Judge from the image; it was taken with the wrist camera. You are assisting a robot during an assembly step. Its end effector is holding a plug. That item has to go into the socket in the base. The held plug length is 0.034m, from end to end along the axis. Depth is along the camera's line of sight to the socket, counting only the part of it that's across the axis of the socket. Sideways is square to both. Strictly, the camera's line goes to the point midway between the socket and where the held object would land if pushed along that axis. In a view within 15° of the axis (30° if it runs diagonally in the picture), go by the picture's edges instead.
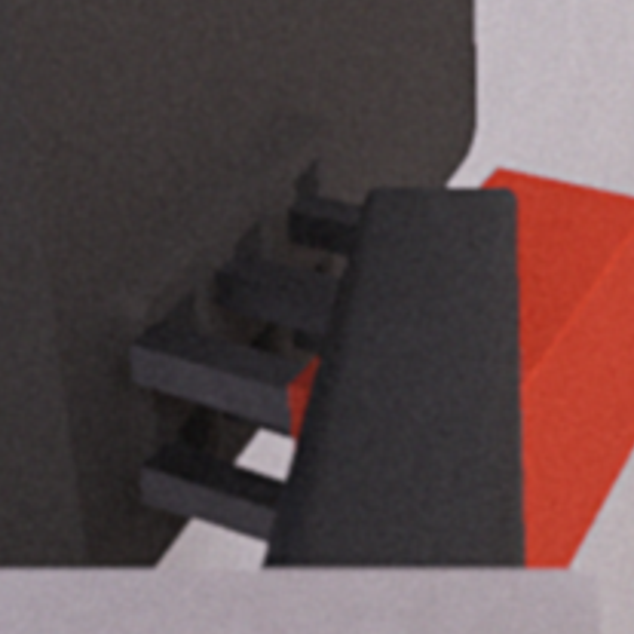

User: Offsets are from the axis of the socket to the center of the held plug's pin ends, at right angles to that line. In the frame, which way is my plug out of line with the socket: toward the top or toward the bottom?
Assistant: bottom
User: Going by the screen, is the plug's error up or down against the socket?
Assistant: The error is down on the screen.
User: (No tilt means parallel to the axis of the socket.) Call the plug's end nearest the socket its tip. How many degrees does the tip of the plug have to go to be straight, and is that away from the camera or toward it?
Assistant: 3.1°, toward the camera
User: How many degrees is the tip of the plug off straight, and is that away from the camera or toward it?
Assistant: 3.1°, away from the camera
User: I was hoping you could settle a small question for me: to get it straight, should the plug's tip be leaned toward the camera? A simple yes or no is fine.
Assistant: Yes
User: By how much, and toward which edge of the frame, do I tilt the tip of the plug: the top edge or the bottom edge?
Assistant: 2.8° toward the bottom edge
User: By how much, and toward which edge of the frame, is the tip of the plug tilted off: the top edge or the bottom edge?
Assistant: 2.8° toward the top edge
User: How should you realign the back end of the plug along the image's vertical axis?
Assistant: Tilt it up
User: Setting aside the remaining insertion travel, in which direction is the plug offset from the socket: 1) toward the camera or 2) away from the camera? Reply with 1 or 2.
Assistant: 1
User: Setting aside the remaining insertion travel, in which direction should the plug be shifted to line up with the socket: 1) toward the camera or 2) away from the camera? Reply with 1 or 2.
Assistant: 2
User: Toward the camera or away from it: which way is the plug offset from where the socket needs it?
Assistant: Toward
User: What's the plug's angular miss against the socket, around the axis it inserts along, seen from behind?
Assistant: 2.2 degrees clockwise
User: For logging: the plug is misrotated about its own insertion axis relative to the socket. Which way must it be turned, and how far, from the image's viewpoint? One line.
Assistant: counterclockwise 2.2 degrees
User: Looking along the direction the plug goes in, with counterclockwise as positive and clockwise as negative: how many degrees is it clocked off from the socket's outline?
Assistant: -2.2°
